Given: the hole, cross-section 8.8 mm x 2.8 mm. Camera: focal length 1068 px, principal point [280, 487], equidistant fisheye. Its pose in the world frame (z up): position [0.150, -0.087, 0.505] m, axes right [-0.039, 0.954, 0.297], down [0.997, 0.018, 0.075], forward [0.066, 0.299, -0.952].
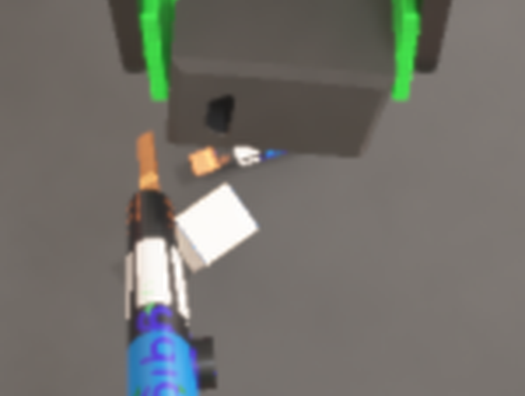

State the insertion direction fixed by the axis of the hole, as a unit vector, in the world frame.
[-0.96, 0.06, -0.26]
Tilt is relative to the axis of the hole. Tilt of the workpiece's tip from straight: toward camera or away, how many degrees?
Away, 7°
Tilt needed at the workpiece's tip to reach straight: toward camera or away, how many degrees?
Toward, 7°
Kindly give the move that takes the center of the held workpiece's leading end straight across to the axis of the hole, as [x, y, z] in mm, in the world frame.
[-2.1, 6.6, 9.1]
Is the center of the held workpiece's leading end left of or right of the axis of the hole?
left
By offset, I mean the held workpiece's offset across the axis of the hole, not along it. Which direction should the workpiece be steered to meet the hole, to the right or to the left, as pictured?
It should be steered to the right.
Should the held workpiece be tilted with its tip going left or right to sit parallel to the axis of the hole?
right
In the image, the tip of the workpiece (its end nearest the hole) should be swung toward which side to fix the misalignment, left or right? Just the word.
right
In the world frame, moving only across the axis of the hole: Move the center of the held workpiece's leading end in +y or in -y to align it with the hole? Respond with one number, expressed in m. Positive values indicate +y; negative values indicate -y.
0.0066
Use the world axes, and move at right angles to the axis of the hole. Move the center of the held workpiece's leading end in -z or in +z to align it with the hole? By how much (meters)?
0.0091 m +z
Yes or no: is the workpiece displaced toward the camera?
No
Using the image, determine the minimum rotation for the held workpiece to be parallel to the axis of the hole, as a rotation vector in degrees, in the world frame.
[2, 8, -5]
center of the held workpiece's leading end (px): [147, 149]
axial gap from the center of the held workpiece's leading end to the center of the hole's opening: 0.0006 m
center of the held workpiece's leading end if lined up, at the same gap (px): [218, 120]
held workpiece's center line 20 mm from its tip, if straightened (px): [136, 300]
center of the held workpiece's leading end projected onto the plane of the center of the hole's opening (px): [147, 145]
